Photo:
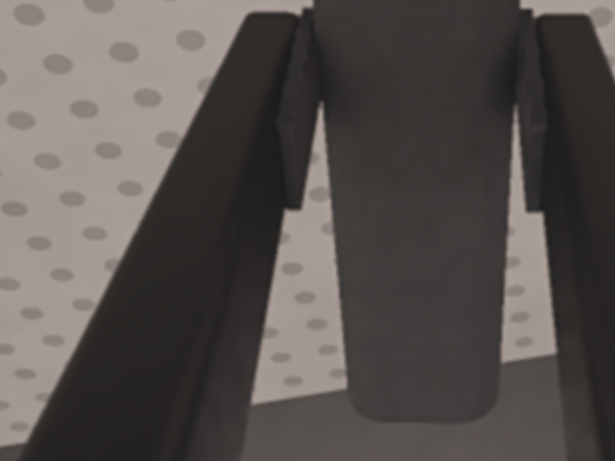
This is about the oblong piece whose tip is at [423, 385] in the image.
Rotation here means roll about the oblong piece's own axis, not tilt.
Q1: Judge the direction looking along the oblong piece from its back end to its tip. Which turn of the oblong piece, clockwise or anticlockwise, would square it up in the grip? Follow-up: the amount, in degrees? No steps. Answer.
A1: 0.5° clockwise

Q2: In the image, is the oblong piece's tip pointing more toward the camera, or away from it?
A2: Away
